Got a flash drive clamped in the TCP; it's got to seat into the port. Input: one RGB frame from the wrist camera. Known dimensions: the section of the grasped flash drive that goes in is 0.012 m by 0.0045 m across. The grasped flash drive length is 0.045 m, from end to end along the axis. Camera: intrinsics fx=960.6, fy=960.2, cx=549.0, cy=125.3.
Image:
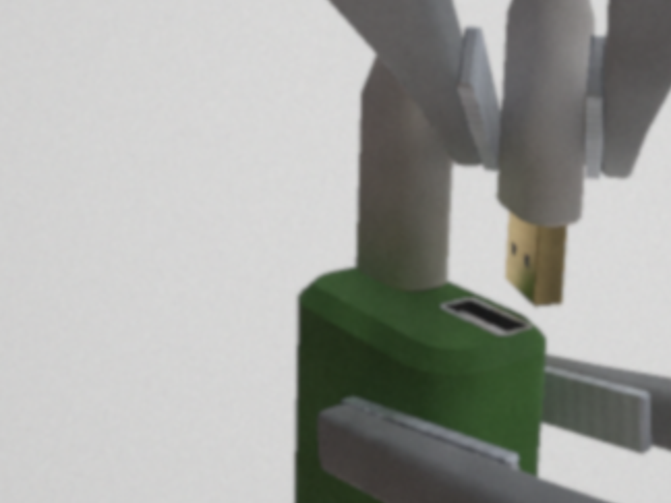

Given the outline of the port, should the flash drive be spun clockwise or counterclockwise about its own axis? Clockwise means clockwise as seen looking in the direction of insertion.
Counterclockwise
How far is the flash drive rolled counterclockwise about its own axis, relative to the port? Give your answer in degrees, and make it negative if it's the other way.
-22
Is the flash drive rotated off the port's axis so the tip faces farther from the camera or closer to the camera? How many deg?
0°
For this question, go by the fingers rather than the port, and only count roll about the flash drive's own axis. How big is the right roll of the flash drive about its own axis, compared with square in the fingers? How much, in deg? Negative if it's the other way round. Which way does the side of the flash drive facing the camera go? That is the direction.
27
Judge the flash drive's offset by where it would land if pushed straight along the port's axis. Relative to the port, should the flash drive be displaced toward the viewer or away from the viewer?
Toward the viewer
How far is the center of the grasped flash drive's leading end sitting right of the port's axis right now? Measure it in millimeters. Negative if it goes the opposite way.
6.4
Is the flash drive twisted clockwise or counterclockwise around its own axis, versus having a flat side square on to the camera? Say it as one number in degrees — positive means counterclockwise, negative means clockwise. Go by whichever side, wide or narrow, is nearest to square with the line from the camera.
22
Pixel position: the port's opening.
(485, 316)
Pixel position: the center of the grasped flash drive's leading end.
(532, 292)
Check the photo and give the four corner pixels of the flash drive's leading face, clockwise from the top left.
(503, 279), (532, 277), (563, 305), (533, 308)
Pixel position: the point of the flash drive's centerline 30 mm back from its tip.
(545, 84)
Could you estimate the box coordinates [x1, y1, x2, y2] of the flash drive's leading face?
[503, 277, 563, 308]
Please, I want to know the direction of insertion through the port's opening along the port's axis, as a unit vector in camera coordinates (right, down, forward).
[-0.06, 0.98, 0.17]
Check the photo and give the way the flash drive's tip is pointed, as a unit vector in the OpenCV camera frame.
[-0.06, 0.98, 0.17]
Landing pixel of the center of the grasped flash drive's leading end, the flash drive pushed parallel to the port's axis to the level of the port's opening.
(531, 303)
